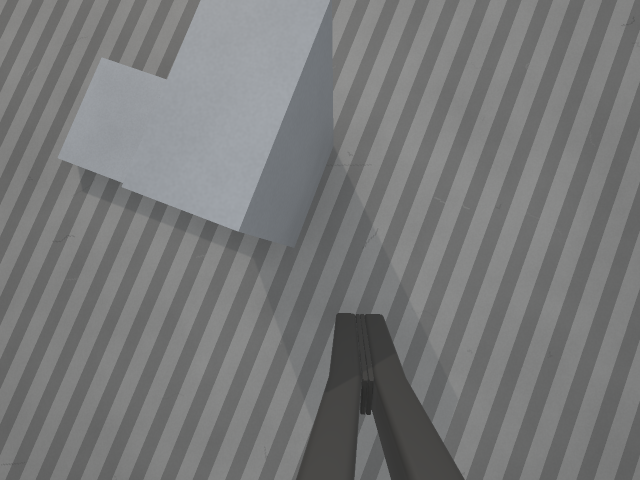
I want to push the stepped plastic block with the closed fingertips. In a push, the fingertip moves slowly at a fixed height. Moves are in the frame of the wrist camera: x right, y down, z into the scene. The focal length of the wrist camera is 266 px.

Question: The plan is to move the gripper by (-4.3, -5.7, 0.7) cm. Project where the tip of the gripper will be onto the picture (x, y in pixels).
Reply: (252, 186)

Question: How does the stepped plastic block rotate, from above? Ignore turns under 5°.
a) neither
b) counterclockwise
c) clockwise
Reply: c

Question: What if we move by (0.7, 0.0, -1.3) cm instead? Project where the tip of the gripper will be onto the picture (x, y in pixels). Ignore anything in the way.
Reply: (384, 341)
